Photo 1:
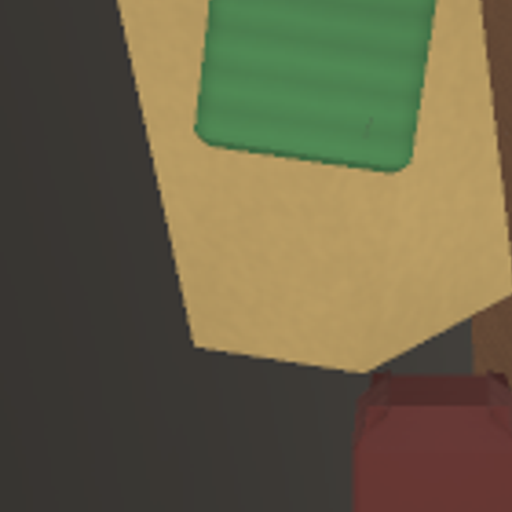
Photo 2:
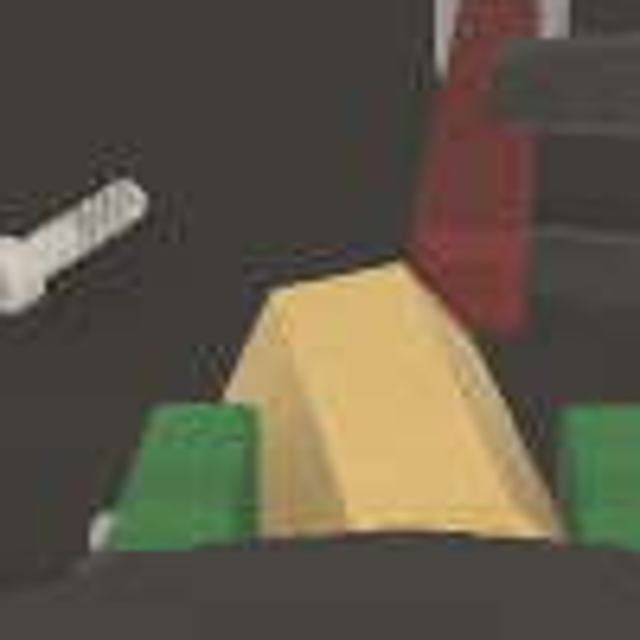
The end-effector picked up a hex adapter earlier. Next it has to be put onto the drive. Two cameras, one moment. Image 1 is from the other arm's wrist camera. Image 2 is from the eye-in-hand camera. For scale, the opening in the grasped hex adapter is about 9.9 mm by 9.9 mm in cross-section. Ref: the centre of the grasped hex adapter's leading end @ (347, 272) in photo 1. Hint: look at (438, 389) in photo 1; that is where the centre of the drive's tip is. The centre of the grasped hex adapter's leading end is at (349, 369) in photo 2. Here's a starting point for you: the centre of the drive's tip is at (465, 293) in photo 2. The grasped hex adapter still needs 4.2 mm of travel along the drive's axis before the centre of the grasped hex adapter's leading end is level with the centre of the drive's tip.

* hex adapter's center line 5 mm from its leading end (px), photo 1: (335, 201)
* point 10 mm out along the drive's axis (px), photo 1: (438, 217)
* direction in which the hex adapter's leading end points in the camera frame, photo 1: [0.12, 0.80, 0.59]
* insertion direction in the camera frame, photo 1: [0.00, 0.95, 0.32]
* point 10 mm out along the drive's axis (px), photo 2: (458, 345)
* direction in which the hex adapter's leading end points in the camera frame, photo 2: [-0.24, -0.55, 0.80]
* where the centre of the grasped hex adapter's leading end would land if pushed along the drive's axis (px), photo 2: (354, 347)
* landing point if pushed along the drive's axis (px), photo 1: (348, 338)
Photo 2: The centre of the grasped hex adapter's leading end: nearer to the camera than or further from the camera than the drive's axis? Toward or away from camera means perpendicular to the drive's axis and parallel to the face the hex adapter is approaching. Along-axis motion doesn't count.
further
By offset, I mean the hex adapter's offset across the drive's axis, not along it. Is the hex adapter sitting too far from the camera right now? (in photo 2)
Yes
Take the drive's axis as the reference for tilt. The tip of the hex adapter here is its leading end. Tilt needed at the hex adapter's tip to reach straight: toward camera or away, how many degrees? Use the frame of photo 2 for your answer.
Away, 4.0°
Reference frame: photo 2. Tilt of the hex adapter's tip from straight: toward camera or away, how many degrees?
Toward, 4.0°
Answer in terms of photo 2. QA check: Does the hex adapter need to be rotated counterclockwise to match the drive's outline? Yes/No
No
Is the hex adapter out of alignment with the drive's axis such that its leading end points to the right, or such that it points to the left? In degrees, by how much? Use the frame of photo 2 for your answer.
18.7 degrees left
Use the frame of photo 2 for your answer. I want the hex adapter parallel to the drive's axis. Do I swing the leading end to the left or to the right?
right
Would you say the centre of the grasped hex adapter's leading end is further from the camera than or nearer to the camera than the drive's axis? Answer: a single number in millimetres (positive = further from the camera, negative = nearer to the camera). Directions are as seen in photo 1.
9.5
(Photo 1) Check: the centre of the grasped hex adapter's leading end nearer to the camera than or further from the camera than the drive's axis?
further
